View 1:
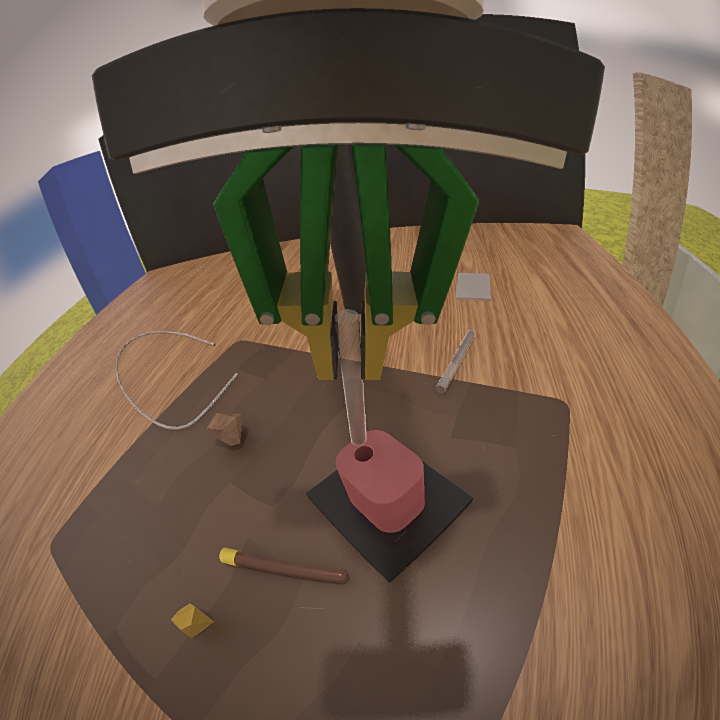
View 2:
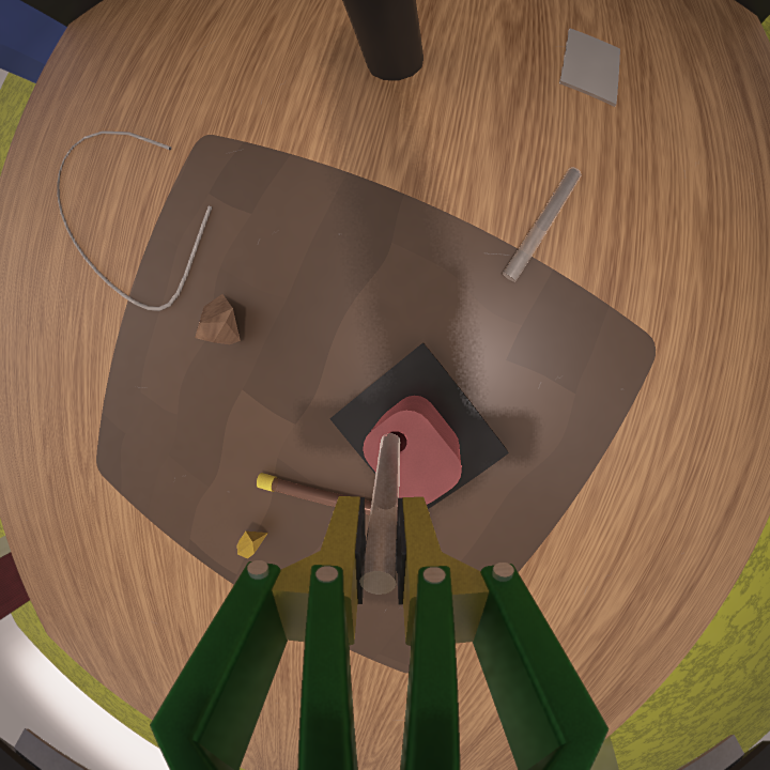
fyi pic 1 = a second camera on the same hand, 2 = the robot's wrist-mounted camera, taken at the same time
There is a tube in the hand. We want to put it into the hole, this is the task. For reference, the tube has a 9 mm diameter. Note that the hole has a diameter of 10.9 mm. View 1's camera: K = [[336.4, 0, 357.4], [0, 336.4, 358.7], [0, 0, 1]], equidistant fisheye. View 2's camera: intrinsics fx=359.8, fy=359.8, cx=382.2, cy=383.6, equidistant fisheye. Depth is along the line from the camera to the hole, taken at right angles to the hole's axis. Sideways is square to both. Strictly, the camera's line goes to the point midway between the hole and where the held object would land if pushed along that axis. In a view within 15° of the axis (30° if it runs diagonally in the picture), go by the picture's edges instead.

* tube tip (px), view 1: [358, 440]
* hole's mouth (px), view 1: [363, 452]
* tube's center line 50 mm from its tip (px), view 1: [353, 382]
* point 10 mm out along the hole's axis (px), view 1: [360, 442]
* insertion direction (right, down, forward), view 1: [0.17, 0.77, 0.61]
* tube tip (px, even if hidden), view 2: [390, 441]
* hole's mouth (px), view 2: [395, 442]
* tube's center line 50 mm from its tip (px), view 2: [385, 502]
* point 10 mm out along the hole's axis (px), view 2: [392, 448]
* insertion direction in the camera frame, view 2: [0.17, -0.14, 0.98]
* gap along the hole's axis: 8.5 mm
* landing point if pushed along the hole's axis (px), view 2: [393, 436]
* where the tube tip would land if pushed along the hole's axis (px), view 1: [361, 448]

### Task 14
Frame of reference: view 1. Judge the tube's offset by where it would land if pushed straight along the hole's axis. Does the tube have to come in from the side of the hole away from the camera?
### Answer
Yes

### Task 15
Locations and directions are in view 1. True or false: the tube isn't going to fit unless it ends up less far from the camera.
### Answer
True

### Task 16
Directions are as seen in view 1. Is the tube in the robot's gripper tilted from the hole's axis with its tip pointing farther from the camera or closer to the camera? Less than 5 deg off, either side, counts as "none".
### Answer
farther

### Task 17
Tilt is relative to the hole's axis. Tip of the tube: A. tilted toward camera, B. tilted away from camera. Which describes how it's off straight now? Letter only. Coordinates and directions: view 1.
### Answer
B

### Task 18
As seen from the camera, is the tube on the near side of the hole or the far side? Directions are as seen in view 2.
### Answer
near

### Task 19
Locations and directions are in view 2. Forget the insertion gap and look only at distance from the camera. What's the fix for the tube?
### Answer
Move it away from the camera.
